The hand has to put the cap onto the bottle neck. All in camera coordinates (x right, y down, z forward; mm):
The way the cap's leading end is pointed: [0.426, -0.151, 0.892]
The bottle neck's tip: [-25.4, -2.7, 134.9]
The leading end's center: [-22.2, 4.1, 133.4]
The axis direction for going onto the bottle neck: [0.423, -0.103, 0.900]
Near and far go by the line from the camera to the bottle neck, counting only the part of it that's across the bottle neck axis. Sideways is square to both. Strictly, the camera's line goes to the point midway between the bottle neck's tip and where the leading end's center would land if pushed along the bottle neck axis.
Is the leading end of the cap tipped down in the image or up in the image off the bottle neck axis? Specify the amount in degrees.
up, 2.7°
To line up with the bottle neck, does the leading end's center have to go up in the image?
yes
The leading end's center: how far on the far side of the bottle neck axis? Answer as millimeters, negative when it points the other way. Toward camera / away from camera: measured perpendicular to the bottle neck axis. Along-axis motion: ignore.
-2.4
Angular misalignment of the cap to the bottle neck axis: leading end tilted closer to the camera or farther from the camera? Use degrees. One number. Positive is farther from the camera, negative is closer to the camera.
-0.8
